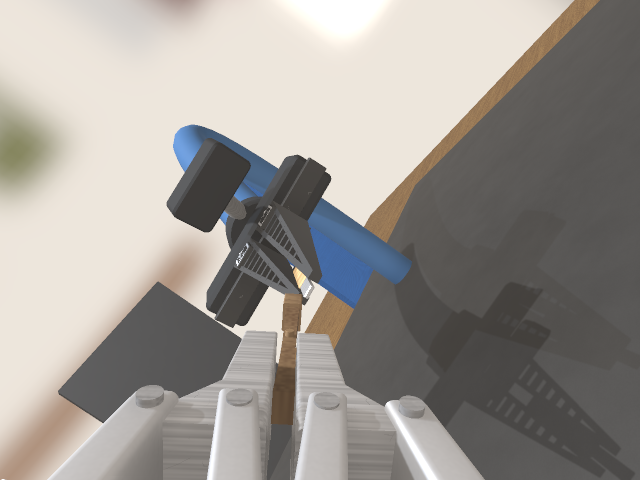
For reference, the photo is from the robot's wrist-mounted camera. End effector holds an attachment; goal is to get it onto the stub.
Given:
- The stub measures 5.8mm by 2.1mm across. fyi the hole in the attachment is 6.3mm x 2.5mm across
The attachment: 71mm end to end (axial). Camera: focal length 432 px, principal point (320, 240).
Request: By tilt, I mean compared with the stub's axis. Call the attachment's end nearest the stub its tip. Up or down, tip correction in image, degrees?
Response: Down 5°

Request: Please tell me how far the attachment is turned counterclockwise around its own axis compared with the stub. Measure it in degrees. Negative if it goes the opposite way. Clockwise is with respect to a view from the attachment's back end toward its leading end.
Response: 27

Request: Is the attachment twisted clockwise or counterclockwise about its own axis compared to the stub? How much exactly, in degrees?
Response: 27° counterclockwise

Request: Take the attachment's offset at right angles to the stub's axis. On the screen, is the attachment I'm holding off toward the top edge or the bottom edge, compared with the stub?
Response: bottom

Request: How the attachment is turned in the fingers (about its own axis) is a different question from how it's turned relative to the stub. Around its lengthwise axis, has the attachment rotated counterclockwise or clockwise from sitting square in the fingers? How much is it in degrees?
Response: 0°

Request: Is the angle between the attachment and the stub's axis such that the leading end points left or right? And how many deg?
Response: 5° right

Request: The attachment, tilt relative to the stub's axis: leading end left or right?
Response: right

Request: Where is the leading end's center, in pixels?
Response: (292, 306)

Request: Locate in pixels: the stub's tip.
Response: (309, 292)

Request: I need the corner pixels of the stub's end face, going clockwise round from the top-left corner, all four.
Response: (310, 285), (314, 287), (307, 298), (304, 297)

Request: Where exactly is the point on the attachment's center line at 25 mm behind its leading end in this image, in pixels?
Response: (290, 330)

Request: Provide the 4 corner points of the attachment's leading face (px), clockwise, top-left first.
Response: (284, 292), (302, 294), (300, 320), (283, 318)

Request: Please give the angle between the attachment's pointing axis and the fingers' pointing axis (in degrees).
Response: 3

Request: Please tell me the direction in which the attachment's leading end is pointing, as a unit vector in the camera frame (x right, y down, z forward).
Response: [-0.03, -0.17, 0.99]

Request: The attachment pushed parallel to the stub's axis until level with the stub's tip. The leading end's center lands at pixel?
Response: (291, 300)
